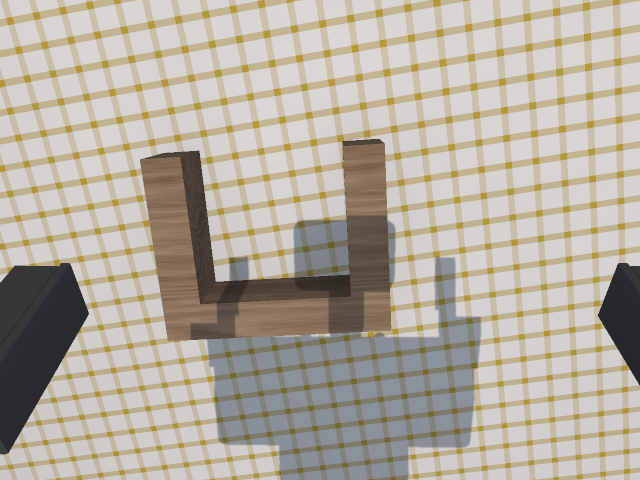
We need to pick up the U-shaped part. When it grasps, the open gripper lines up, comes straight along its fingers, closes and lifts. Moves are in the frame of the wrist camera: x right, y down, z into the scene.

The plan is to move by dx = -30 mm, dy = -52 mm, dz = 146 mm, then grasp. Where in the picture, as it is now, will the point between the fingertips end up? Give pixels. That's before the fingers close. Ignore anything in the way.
(260, 143)

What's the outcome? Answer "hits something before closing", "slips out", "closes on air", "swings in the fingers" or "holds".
hits something before closing
